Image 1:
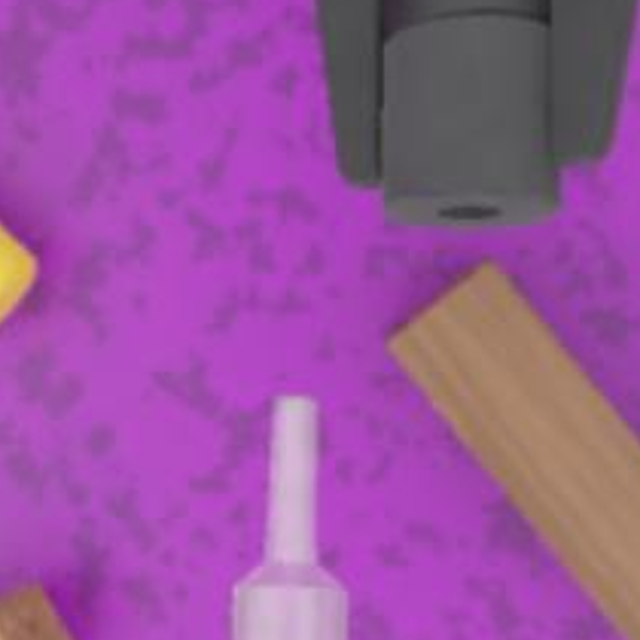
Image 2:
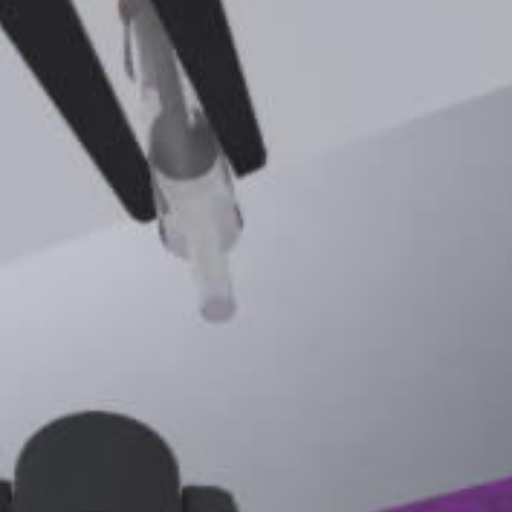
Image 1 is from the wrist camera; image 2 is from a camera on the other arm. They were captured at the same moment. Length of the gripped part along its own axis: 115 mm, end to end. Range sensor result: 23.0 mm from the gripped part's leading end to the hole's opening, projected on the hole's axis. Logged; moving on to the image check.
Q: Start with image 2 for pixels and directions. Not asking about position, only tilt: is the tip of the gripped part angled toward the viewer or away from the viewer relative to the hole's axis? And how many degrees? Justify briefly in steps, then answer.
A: Tip at (218, 309)
50 mm back along its center line: (182, 141)
If it were straight, that would be at (196, 168)
The difference has a component of 28.4 px toward the viewer
At about 5.32 px/mm, that's 28.4 / 5.32 = 5.3 mm
Its tail end leans asin(5.3 / 50) = 6° that way, so its tip points away from the viewer
=> 6 degrees away
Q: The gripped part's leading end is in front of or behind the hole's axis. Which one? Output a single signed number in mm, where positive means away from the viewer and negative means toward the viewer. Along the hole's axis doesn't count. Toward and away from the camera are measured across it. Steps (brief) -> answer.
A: Image 2: tip at (218, 309), hole at (96, 478)
Image 1: tip at (295, 401), hole at (469, 212)
Let g be the gap along the axis, d the offset away from image 2's camera, and s the offset to the right in image 2
s ≈ 17.4 mm
In image 2 it looks 23.4 mm out along the axis: 0.6 g - 0.8 d + 0.07 s = 23.4
In image 1 it looks 21.5 mm out along the axis: 0.98 g + 0.2 d + 0.06 s = 21.5
Solving: g = 23.0 mm, d = -10.5 mm
=> -10.5
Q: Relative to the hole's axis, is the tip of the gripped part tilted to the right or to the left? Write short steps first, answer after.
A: Tip at (218, 309)
50 mm back along its center line: (182, 141)
If it were straight, that would be at (196, 168)
The difference has a component of 12.8 px to the left
At about 5.81 px/mm, that's 12.8 / 5.81 = 2.2 mm
Its tail end leans asin(2.2 / 50) = 3° that way, so its tip points to the right
=> right
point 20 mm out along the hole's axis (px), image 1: (466, 380)
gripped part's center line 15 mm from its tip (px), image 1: (292, 528)
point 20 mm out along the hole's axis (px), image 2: (98, 391)
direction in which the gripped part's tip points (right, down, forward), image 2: [-0.01, 0.52, -0.85]
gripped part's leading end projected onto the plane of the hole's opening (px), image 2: (232, 402)
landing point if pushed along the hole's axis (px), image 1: (300, 206)
